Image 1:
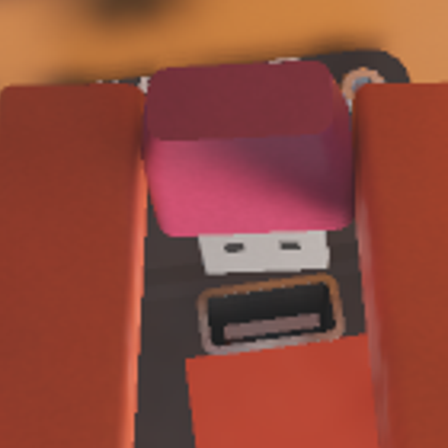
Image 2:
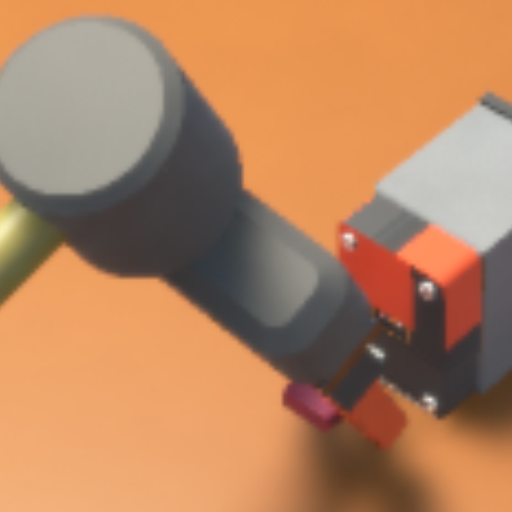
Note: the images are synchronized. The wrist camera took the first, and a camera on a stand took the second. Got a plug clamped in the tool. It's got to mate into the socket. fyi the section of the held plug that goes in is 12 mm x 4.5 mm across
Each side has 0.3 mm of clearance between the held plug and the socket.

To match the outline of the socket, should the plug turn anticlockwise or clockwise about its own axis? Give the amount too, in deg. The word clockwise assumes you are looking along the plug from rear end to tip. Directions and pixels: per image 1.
8 degrees anticlockwise

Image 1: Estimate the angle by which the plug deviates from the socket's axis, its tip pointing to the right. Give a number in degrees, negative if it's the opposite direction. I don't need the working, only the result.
5

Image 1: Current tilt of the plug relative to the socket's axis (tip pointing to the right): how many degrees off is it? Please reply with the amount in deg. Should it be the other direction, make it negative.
5

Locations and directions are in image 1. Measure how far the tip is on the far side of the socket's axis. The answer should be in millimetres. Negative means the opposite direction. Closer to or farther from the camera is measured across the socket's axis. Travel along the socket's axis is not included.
2.3

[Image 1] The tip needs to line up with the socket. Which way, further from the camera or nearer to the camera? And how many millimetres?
2.3 mm nearer

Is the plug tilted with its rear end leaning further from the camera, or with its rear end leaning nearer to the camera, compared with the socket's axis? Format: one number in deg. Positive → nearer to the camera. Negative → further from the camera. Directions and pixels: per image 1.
1
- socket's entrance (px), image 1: (270, 314)
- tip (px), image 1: (266, 250)
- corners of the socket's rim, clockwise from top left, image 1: (204, 297), (328, 281), (336, 330), (211, 347)
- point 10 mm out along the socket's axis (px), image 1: (271, 270)
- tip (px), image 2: (368, 348)
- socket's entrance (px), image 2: (389, 324)
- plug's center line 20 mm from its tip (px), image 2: (325, 390)
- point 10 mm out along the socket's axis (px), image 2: (366, 343)
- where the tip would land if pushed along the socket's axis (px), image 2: (390, 330)
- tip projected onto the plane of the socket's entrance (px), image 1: (265, 292)

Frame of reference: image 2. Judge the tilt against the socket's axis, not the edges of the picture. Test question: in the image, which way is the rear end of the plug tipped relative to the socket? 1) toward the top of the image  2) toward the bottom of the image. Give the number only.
2

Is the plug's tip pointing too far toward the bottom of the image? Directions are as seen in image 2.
No
